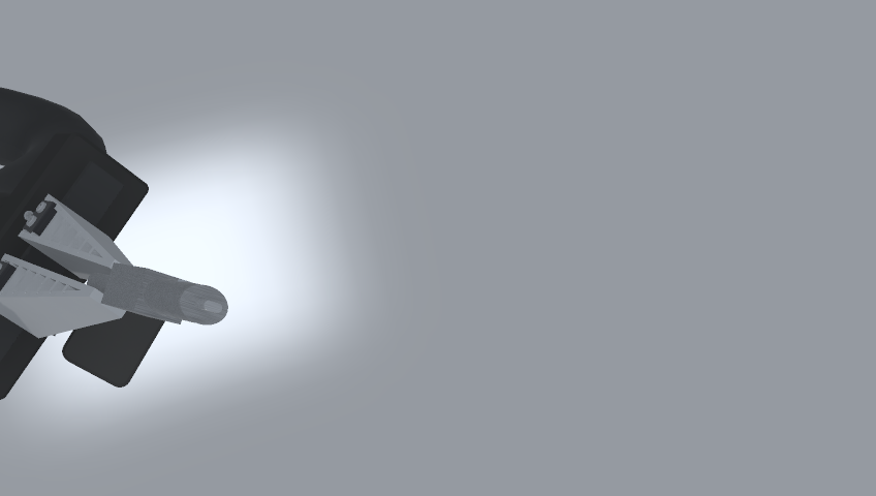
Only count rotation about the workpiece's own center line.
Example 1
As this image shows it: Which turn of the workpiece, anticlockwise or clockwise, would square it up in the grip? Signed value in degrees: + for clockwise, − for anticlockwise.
16.7
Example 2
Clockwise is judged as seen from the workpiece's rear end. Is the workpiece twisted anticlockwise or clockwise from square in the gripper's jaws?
Clockwise
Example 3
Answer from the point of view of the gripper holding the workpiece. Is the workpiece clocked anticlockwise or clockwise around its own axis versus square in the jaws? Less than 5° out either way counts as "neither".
Clockwise
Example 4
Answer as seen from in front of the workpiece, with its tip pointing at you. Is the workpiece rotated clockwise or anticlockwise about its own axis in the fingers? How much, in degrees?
Anticlockwise, 16.7°
